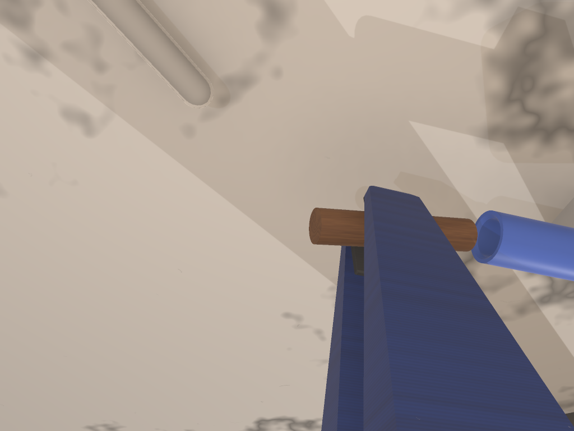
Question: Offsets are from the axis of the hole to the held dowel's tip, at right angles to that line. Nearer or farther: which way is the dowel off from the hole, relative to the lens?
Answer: Farther

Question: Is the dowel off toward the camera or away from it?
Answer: away

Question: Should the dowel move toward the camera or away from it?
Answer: toward

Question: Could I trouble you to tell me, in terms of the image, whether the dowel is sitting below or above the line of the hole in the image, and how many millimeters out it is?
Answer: Below, 0.8 mm

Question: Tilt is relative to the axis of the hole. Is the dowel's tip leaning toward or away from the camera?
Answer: It's leaning away from the camera.

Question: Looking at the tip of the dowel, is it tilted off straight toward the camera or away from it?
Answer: Away

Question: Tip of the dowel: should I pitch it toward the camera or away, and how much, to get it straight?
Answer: Toward, 8.5°

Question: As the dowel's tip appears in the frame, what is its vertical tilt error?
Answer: Tip tilted up

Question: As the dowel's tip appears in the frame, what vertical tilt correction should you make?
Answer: Tip tilted down
